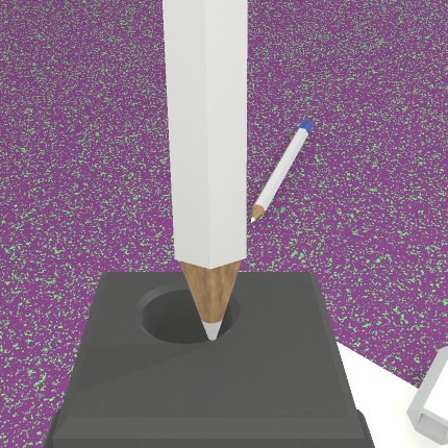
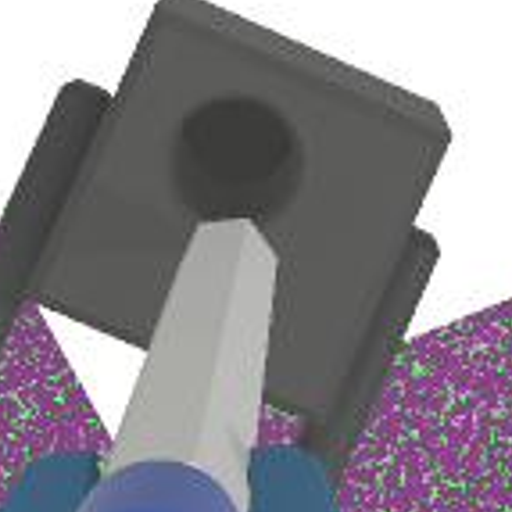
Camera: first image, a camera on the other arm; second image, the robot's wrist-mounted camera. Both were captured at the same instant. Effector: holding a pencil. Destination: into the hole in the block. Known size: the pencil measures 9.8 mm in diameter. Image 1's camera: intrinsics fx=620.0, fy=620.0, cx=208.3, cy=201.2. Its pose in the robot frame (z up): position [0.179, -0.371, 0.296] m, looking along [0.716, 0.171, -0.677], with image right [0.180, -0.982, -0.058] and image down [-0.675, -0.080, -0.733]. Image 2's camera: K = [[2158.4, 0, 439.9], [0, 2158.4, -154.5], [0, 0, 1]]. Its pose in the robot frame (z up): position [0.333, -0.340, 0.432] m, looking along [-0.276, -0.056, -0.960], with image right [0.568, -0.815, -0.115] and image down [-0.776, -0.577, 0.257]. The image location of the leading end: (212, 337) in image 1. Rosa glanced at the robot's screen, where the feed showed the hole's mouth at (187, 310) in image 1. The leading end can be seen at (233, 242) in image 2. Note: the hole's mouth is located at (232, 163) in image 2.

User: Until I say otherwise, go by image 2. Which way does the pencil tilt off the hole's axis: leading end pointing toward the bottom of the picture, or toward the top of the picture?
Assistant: Down

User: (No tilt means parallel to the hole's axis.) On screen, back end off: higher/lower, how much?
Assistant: Higher, 2°

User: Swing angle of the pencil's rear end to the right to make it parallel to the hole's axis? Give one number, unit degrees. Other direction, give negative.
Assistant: 0

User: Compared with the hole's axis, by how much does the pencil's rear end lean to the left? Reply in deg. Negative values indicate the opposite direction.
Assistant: 0

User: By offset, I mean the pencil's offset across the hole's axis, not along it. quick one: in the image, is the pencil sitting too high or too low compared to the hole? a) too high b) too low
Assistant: b

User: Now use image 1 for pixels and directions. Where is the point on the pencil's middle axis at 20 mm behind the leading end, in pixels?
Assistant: (209, 197)

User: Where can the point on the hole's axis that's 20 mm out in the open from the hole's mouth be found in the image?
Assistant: (185, 181)

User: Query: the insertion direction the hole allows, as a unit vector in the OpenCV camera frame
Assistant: [0.00, 0.91, 0.43]

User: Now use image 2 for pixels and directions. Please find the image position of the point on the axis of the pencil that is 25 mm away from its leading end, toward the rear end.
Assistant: (222, 284)

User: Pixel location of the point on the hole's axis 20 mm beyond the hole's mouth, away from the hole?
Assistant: (225, 195)

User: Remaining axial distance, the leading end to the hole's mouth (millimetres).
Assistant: 1 mm

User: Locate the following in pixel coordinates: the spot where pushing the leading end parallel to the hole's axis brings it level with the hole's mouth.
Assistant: (233, 240)

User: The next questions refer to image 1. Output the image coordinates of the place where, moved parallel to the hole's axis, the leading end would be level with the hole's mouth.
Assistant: (212, 343)

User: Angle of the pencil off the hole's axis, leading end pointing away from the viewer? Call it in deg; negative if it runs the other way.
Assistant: -1
